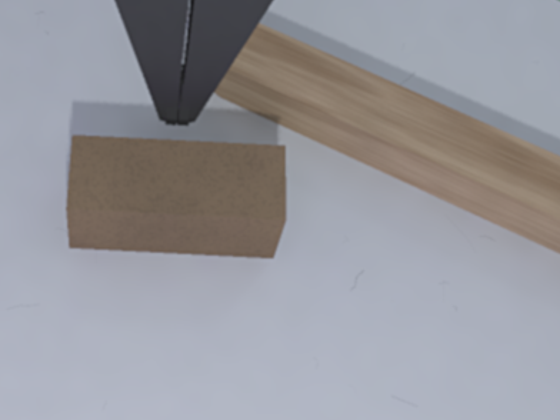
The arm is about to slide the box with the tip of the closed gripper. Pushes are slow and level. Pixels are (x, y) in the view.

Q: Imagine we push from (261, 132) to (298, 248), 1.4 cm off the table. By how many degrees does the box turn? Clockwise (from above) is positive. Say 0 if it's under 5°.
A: 37
